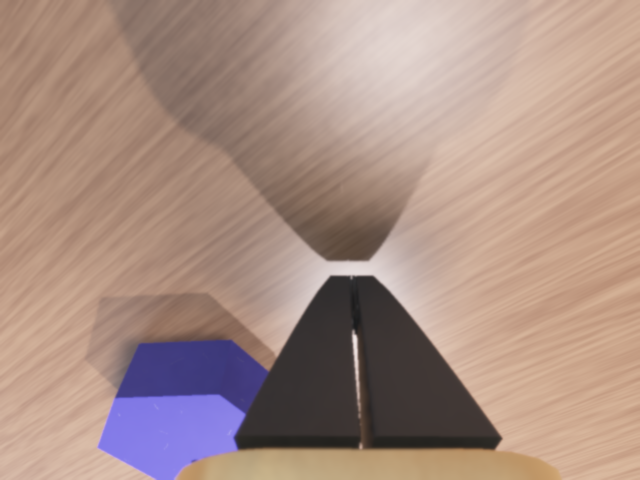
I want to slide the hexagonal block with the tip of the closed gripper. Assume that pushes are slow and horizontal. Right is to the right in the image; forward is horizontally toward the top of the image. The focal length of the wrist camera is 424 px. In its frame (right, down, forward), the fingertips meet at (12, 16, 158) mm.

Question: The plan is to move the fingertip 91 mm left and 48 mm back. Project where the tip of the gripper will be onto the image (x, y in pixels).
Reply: (140, 363)

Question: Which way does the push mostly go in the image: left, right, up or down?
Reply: left

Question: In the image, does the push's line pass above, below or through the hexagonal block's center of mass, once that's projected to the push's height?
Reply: Above it

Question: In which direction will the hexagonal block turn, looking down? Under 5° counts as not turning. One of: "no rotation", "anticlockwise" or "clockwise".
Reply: anticlockwise
